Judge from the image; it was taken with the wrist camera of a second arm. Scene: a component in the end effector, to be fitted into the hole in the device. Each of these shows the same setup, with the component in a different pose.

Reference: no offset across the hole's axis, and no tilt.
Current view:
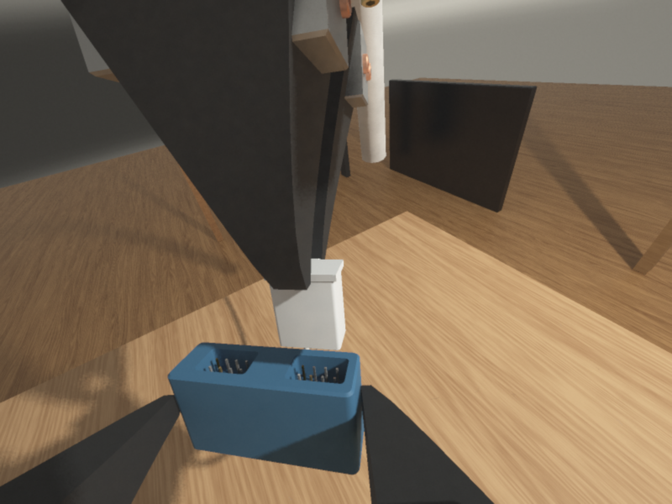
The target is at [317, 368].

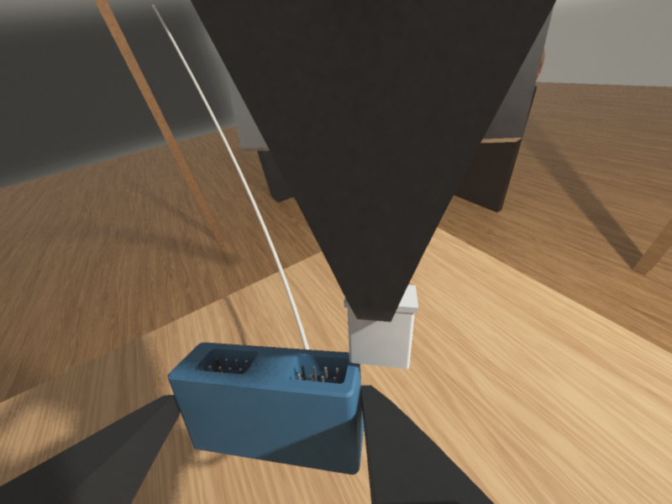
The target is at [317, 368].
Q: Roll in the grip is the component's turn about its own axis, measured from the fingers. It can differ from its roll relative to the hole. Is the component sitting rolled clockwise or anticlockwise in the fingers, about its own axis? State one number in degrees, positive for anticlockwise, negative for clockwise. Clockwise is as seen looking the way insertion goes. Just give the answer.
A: 0
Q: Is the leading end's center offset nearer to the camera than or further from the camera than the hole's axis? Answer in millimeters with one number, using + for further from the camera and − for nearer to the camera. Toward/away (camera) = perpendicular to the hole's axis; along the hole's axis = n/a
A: 2.3
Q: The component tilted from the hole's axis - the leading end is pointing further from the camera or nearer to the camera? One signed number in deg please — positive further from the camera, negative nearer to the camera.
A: 7
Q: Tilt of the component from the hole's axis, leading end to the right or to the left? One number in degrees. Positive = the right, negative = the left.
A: -1

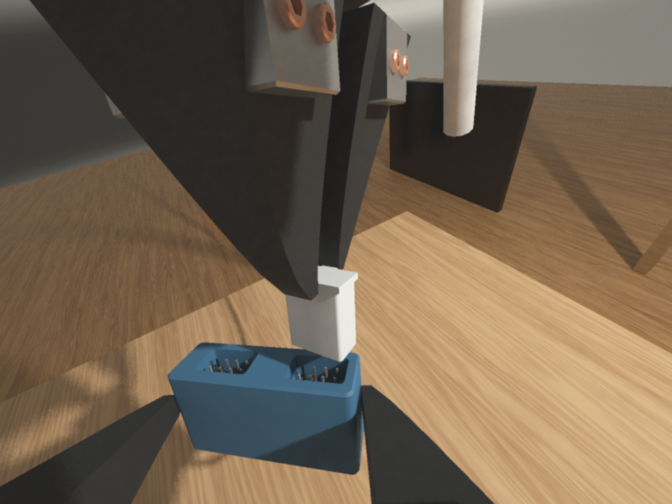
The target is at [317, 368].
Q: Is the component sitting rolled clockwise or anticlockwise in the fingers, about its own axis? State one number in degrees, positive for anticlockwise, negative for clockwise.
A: -2
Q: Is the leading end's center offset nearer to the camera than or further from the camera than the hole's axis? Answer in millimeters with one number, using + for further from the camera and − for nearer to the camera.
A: 0.5
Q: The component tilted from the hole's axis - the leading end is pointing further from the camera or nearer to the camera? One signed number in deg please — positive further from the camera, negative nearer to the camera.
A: -1
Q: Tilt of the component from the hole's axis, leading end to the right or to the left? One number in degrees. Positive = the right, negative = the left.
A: -2

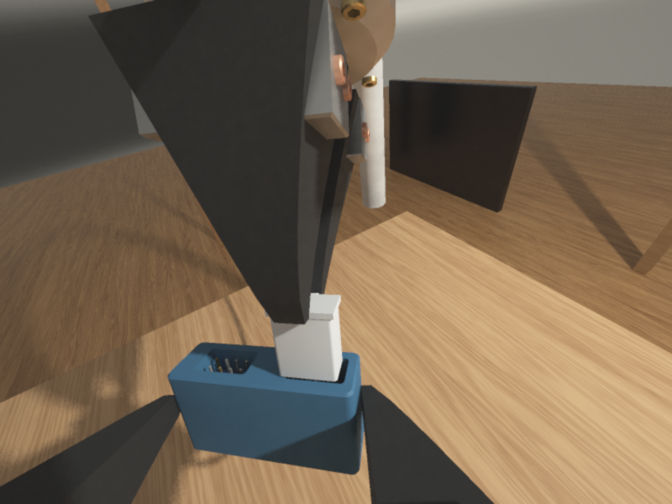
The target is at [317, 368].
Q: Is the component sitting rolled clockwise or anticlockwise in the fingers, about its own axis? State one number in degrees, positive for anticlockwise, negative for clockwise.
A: 0
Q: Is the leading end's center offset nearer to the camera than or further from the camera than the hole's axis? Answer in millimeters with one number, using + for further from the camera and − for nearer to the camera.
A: 0.6
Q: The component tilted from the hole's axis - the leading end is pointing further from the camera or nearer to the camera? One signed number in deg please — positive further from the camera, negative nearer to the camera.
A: 0
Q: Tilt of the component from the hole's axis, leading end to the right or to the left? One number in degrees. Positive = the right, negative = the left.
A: 0

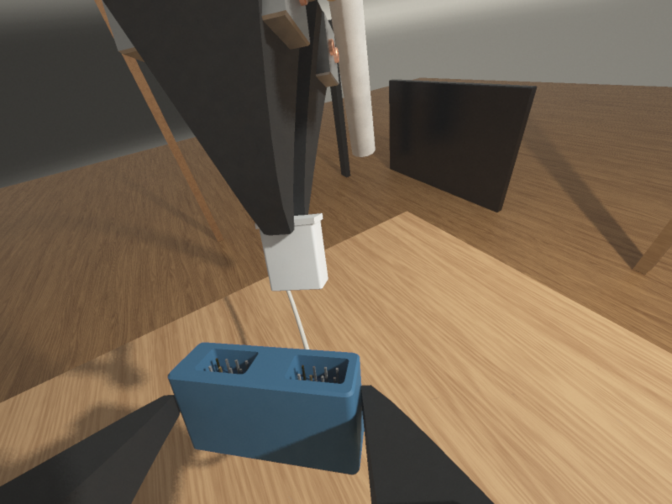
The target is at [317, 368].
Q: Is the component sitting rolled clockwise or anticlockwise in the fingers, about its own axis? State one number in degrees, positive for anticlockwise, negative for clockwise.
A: 0
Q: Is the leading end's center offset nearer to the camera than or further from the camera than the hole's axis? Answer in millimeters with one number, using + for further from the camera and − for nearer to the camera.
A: 19.1
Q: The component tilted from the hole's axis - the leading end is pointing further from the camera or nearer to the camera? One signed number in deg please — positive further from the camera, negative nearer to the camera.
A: -6
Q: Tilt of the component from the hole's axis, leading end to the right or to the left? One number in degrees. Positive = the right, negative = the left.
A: 1

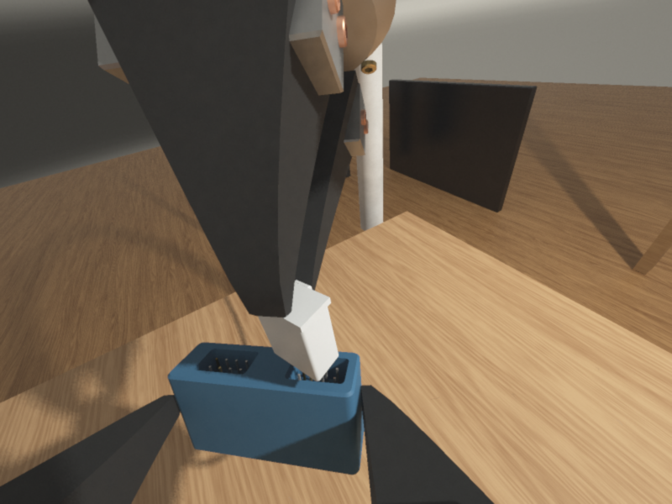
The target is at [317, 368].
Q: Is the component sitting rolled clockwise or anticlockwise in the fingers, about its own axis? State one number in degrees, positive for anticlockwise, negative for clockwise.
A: -28
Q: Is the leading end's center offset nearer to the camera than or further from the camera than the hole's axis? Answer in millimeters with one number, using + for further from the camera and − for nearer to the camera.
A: -2.3
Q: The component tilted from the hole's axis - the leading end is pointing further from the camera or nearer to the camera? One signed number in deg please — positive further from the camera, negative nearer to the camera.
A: 14
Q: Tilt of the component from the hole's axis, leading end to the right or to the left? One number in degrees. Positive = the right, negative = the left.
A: 6

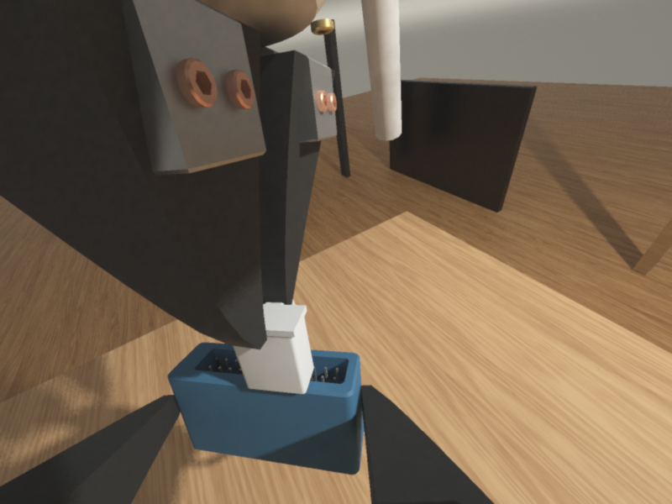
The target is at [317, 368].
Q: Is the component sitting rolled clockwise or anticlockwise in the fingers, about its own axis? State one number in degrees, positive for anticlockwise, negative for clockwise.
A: 5
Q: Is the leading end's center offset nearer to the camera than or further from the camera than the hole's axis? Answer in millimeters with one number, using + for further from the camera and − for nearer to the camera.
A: -1.0
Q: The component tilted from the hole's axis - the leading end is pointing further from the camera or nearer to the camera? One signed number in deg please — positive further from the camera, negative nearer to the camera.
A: 6
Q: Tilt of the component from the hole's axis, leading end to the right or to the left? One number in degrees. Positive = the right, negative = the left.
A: 3

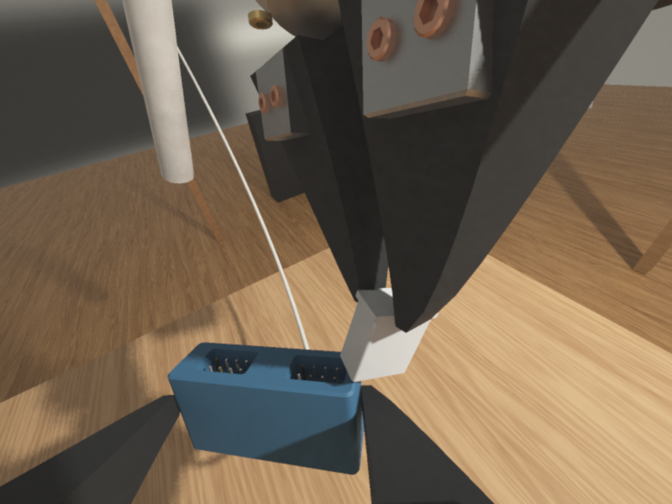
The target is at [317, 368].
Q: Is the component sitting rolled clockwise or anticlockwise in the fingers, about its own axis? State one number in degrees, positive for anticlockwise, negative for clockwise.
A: -11
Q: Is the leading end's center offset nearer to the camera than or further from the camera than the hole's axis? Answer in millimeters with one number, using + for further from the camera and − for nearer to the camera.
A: -4.1
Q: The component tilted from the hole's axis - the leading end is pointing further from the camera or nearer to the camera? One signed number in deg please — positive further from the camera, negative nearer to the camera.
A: 7
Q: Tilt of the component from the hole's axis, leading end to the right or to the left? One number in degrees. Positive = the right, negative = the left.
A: -18
